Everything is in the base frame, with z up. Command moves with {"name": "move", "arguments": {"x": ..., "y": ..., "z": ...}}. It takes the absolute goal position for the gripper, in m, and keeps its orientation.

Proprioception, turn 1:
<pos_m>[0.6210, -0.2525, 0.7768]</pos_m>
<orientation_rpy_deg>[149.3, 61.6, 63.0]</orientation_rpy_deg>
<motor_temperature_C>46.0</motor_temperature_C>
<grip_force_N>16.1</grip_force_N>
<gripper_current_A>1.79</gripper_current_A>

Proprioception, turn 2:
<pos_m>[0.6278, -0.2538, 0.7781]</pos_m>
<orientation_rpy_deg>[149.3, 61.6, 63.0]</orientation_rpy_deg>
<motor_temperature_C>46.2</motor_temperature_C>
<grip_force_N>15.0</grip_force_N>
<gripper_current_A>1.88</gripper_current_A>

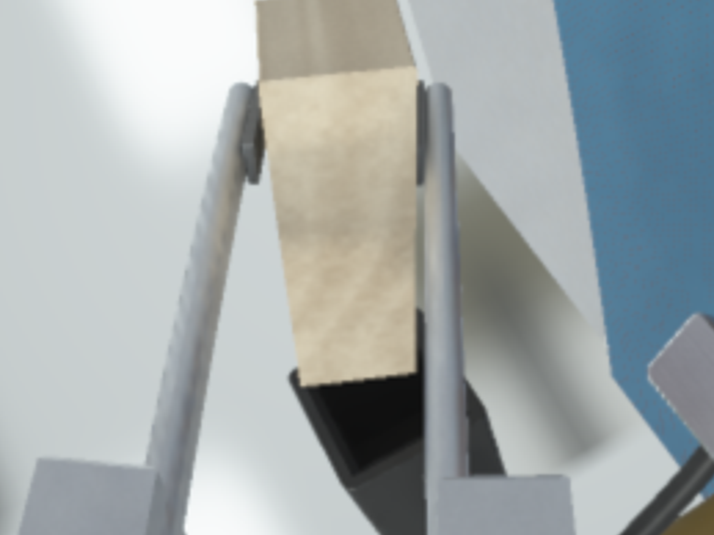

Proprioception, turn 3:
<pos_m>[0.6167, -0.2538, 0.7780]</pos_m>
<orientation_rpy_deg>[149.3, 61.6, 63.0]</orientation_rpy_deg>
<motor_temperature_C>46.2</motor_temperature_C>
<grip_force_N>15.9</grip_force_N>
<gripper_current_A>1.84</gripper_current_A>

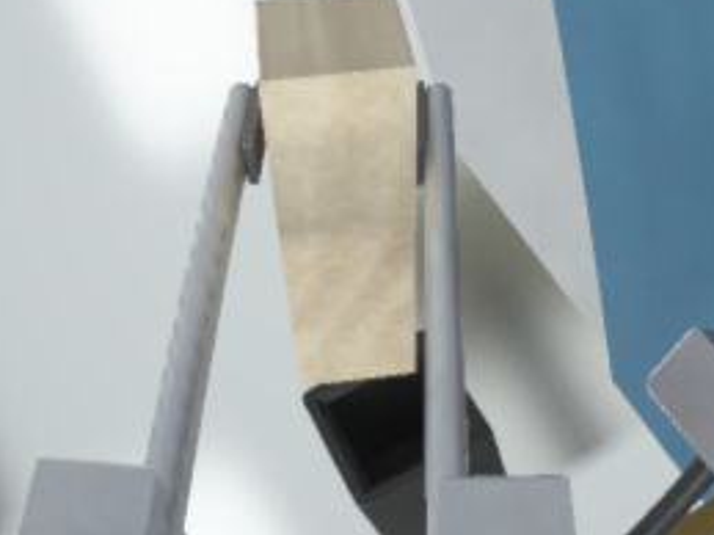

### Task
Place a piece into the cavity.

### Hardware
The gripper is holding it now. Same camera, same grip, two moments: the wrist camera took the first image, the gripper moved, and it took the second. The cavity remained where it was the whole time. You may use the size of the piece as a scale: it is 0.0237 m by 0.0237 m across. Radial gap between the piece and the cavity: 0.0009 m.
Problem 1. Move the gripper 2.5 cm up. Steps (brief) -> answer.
Now at [0.6167, -0.2538, 0.7780]
Move by [0.0000, 0.0000, 0.0250]
x: 0.6167 + 0.0000 = 0.6167
y: -0.2538 + 0.0000 = -0.2538
z: 0.7780 + 0.0250 = 0.8030
=> {"name": "move", "arguments": {"x": 0.6167, "y": -0.2538, "z": 0.8030}}
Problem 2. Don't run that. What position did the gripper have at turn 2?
[0.6278, -0.2538, 0.7781]
